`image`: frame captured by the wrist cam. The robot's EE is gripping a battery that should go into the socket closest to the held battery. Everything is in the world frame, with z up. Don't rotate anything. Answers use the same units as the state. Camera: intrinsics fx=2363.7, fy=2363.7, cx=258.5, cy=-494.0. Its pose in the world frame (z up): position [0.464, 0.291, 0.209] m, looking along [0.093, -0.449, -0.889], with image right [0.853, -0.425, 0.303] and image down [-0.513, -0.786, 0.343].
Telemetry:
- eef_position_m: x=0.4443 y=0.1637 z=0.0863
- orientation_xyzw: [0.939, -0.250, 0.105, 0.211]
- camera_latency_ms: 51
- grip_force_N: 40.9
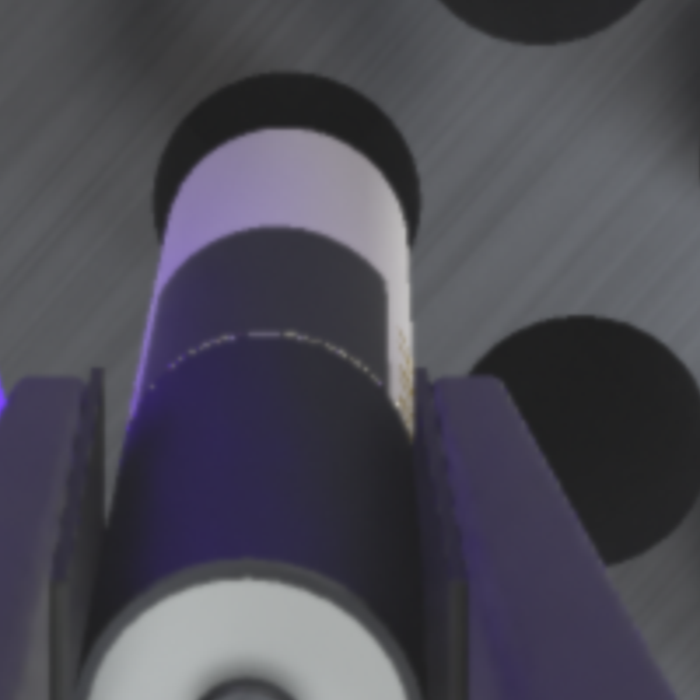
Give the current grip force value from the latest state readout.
40.9 N
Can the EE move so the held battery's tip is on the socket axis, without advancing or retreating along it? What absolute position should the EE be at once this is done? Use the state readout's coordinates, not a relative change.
x=0.4455 y=0.1656 z=0.0857
